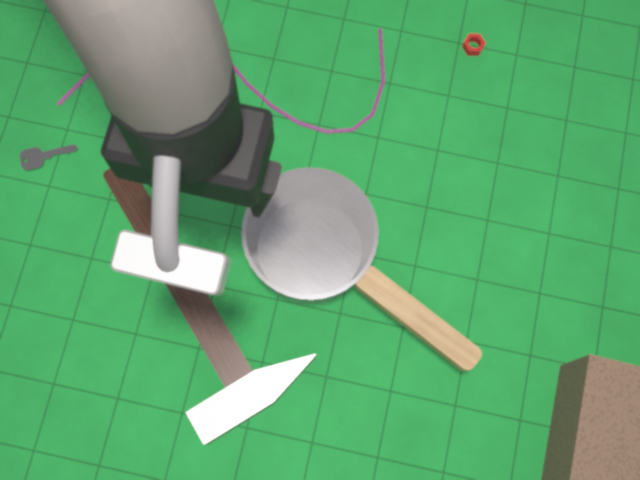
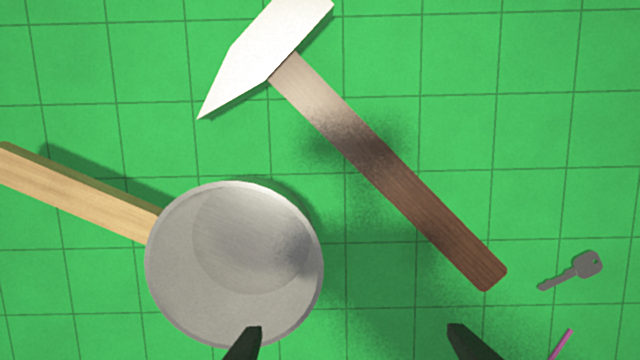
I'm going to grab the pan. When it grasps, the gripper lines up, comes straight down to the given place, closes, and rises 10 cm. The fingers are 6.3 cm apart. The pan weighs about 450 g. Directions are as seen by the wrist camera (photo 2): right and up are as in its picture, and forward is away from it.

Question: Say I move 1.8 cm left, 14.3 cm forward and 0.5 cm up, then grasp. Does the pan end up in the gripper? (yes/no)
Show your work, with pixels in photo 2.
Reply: Open fingertips: [269, 242] and [353, 241]
Their height above the table: 2.8 cm
Way in: clear.
The fingers overlap it by 3.3 cm from their tips.
Width at the pads: 0.7 cm
Once gripped, the pads press on it about 5° from head-on.
Weight: about 450 g
Center of mass: [235, 244], 6.3 cm horizontally from the middle of where it's gripped
The pads can hold that.
Answer: yes

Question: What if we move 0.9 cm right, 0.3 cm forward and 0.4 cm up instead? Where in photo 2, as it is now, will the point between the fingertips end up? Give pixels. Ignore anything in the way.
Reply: [380, 315]

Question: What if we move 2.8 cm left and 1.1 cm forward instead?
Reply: [276, 318]

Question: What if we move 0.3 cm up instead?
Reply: [354, 321]

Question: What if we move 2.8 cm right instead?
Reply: [434, 331]

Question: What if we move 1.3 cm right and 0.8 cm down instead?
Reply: [392, 355]

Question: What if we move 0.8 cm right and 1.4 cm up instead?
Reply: [378, 289]
